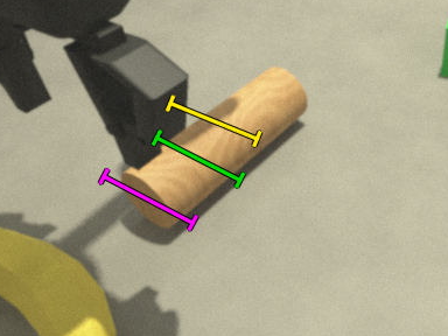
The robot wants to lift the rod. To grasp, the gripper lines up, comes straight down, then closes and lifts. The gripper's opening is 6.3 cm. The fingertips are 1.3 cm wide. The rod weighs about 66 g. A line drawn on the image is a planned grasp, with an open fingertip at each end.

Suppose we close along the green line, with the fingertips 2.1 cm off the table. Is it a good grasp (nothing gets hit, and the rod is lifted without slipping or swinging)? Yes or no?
Yes
